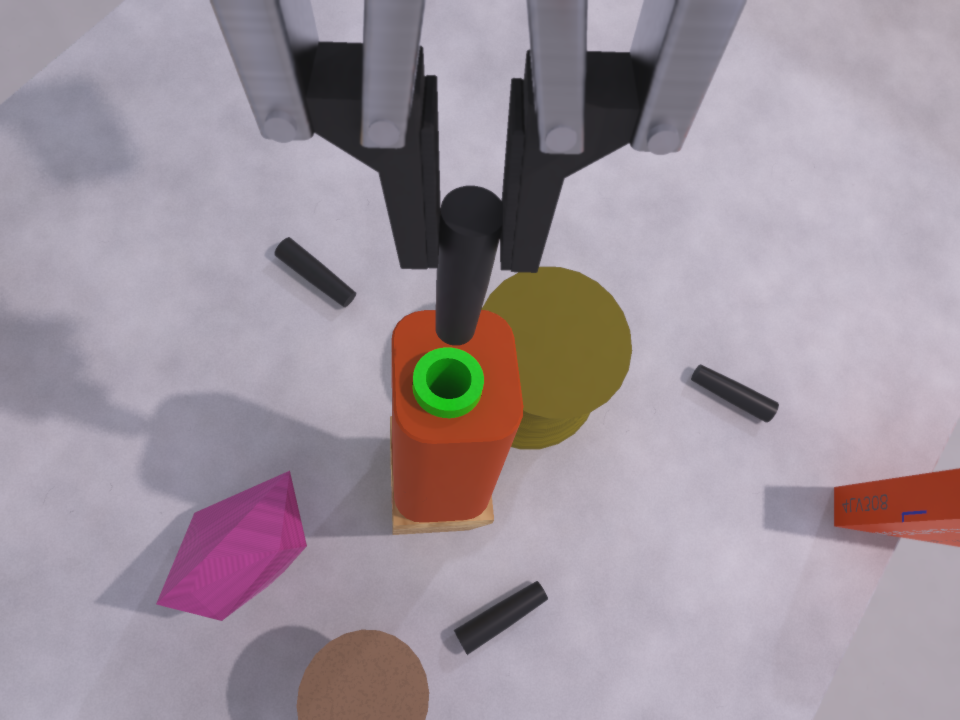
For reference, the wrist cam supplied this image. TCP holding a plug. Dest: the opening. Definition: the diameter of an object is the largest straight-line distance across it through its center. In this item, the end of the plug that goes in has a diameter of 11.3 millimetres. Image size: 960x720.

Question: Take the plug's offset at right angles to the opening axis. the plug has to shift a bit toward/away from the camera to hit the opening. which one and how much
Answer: toward, 3.5 mm
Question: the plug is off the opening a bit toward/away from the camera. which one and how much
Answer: away, 3.5 mm
